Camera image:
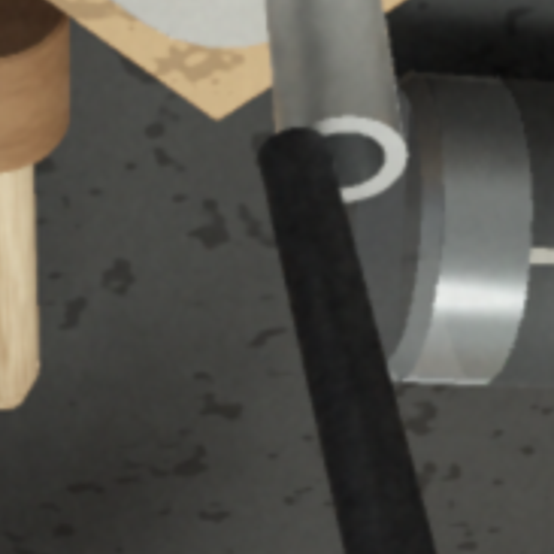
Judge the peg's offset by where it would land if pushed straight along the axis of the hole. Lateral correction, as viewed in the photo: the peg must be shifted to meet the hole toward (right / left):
Right

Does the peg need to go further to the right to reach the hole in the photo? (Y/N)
Y

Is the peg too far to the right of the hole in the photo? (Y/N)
N

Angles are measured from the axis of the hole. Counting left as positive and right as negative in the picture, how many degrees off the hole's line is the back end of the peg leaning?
-6°

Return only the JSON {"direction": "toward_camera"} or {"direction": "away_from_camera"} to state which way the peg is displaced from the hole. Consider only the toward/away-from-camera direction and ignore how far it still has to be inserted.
{"direction": "toward_camera"}
